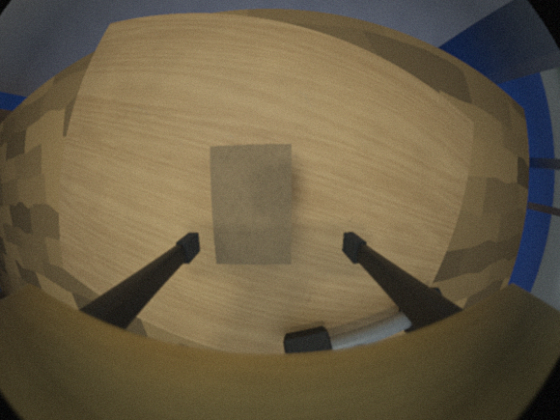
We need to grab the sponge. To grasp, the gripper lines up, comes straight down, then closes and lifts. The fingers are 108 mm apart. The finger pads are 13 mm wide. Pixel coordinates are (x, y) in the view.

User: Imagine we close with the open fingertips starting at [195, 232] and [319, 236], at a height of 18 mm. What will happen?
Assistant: It's held firmly, and lifts cleanly.
